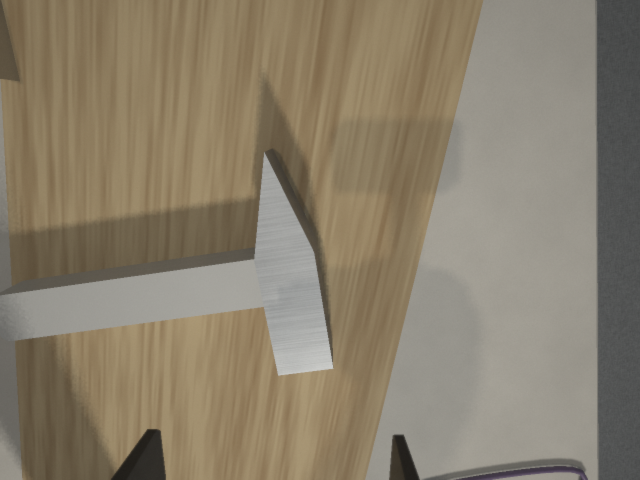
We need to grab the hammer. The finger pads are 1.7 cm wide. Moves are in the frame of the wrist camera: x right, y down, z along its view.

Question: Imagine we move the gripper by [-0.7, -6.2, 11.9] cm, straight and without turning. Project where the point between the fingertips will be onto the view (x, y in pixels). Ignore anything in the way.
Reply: [288, 215]

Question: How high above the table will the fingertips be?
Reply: 1.1 cm

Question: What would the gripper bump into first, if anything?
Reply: Nothing
